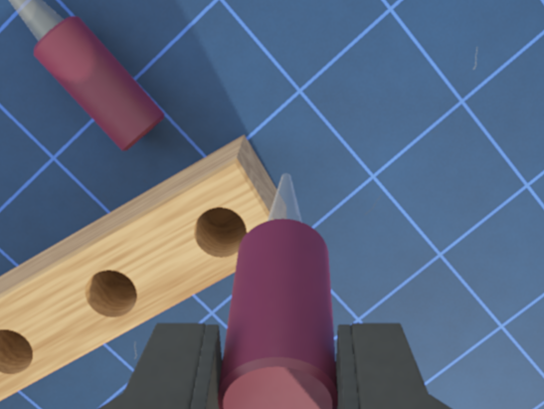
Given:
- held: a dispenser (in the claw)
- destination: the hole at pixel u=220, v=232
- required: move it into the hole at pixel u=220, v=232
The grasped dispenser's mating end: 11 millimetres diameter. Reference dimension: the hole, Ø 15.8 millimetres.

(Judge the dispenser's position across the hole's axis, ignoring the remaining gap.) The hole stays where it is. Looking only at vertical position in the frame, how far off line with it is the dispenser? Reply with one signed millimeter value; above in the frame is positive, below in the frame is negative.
+21.8 mm
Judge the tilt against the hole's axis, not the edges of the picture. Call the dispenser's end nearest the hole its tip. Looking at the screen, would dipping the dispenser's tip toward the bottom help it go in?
Yes
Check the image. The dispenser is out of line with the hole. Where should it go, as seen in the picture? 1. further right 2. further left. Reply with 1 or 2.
2
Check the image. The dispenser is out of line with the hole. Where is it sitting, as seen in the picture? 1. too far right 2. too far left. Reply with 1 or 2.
1
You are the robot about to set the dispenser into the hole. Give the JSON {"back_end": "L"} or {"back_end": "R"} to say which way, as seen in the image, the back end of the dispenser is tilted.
{"back_end": "L"}
